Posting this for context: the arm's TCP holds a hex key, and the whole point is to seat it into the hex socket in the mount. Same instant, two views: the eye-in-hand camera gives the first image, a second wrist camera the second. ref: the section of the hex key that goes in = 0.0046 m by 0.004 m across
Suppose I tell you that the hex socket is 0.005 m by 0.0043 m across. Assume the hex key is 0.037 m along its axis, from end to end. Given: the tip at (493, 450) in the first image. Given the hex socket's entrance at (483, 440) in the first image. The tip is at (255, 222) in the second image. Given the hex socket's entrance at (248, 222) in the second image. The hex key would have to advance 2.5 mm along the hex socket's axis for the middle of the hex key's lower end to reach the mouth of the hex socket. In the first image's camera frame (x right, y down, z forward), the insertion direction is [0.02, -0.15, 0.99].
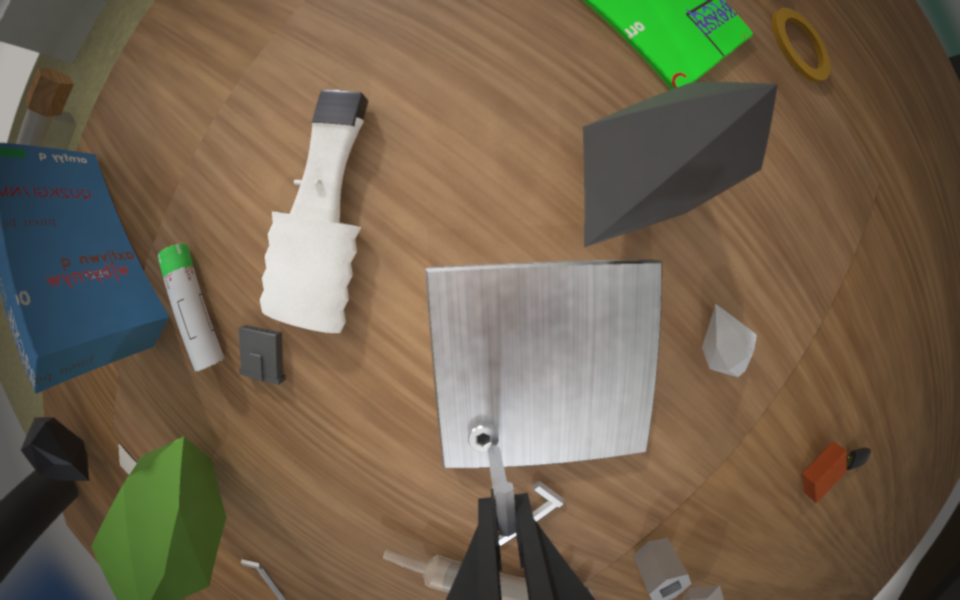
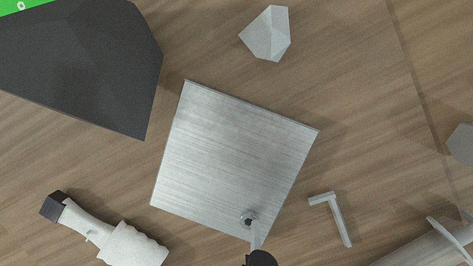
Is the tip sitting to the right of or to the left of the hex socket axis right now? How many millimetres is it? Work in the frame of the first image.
Right, 3.3 mm

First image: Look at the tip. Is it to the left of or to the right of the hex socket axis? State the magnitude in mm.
Right, 3.3 mm
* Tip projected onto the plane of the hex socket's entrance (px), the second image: (255, 219)
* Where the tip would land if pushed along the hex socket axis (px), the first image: (493, 446)
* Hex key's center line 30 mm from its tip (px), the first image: (504, 511)
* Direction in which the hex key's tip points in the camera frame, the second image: [0.06, -0.19, 0.98]
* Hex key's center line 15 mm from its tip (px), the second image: (255, 243)
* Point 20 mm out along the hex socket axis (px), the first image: (482, 476)

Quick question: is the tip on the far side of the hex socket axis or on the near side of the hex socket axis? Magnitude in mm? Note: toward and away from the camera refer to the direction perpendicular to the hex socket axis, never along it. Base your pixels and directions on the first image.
Far side, 2.5 mm

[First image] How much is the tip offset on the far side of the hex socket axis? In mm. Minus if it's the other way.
2.5
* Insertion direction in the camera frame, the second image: [0.08, -0.26, 0.96]
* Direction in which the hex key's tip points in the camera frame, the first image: [-0.05, -0.14, 0.99]

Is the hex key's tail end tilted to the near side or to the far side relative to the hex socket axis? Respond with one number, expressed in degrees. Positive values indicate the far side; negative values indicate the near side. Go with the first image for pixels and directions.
-0.4
